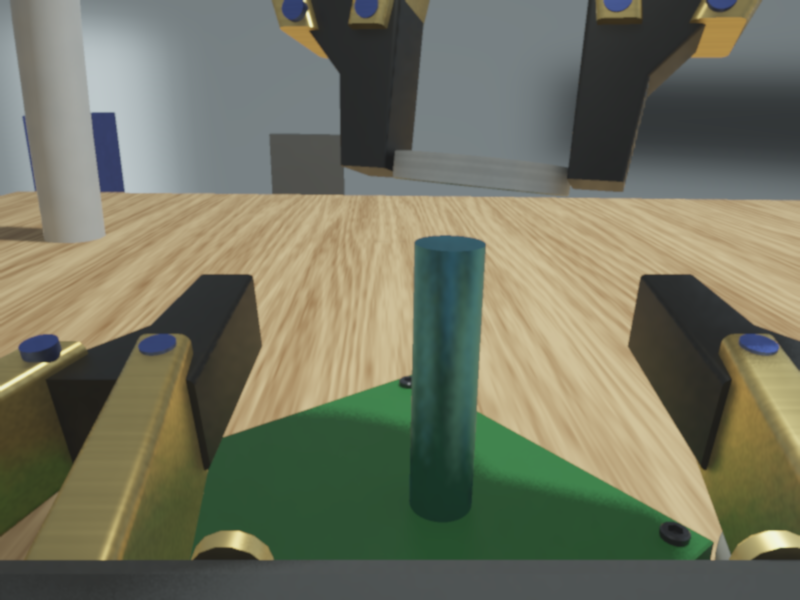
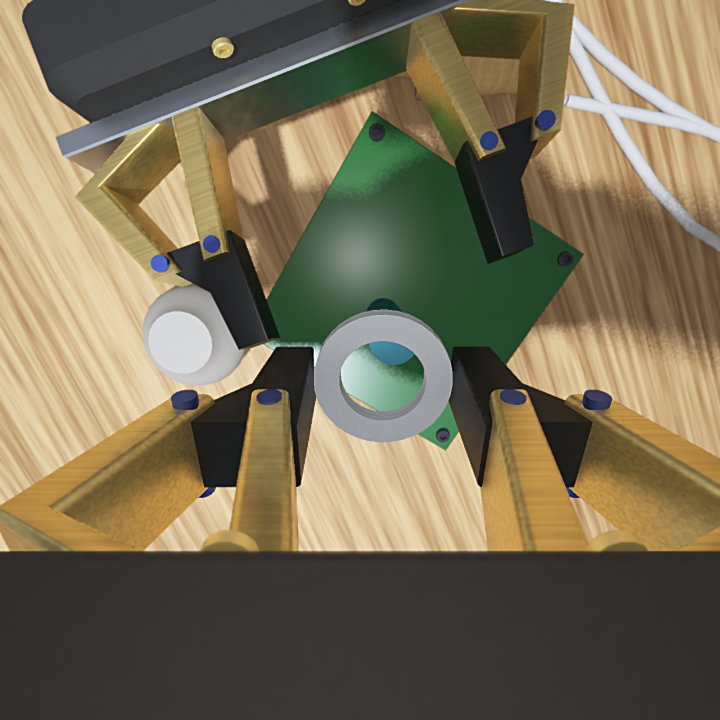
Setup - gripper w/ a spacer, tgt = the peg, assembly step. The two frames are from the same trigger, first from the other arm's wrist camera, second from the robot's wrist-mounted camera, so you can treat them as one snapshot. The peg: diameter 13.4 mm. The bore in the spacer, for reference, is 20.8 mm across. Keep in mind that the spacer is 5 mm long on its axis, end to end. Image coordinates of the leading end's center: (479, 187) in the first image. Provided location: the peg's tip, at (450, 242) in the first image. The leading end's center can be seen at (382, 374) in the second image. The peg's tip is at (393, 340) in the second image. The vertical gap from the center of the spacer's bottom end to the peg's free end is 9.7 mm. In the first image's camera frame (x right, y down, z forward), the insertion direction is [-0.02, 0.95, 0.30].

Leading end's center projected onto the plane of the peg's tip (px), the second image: (380, 365)

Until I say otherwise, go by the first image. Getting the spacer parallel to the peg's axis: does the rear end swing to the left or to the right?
Left

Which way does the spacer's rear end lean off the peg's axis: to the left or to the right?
Right
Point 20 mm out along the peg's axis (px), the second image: (400, 356)

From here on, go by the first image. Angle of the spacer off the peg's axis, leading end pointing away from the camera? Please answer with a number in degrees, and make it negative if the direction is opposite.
-7.4
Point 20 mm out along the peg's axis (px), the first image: (454, 132)

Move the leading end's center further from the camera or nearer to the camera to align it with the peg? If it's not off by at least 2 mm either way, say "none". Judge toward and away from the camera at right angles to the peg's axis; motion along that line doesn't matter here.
Nearer

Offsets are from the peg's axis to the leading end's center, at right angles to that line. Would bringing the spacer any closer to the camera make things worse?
No
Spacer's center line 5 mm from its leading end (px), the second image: (382, 382)
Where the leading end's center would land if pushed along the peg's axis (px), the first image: (477, 237)
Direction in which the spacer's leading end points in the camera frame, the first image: [-0.10, 0.98, 0.18]

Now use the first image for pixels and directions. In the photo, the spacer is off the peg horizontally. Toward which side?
The right side
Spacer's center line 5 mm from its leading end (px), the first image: (482, 160)
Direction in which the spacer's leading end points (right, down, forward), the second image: [0.04, -0.36, 0.93]
